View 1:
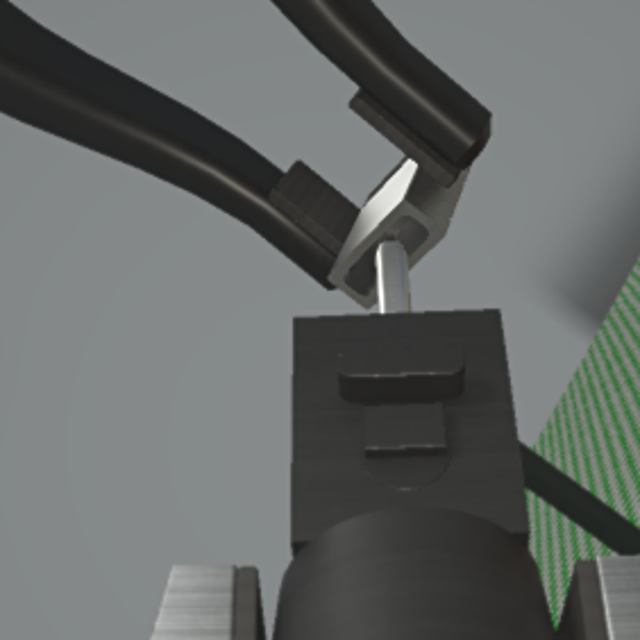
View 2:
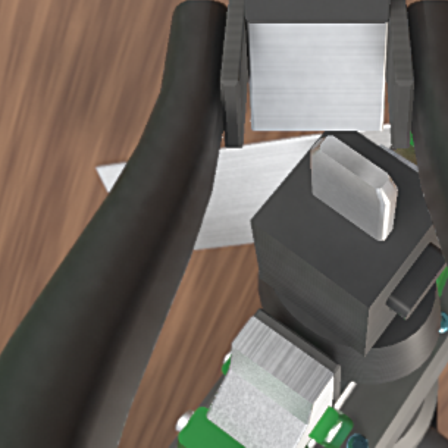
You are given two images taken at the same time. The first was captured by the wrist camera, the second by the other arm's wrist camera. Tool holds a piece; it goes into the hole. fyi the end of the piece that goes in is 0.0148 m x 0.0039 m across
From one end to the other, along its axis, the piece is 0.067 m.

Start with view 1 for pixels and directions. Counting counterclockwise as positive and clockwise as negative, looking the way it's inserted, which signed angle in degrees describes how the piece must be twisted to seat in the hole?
-38°
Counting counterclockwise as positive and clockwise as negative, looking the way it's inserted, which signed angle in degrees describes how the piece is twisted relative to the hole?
38°
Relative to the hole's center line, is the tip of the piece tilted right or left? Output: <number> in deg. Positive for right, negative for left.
-18
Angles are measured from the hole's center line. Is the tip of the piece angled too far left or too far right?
Too far left
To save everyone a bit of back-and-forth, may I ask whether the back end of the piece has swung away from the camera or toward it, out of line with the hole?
Away
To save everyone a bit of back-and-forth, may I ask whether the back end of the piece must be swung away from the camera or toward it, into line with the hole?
Toward
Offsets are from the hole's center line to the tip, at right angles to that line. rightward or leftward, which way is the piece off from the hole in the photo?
rightward
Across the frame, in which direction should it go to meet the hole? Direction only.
left
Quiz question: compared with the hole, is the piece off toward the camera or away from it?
Toward it
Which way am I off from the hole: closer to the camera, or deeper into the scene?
Closer to the camera.
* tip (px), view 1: [391, 274]
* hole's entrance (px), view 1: [385, 256]
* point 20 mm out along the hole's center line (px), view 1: [349, 337]
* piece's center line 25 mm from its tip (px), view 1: [400, 421]
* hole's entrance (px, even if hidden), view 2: [317, 111]
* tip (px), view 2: [354, 161]
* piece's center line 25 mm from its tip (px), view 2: [351, 221]
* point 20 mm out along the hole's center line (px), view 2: [317, 202]
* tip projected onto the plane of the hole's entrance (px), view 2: [355, 111]
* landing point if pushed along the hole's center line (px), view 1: [408, 232]
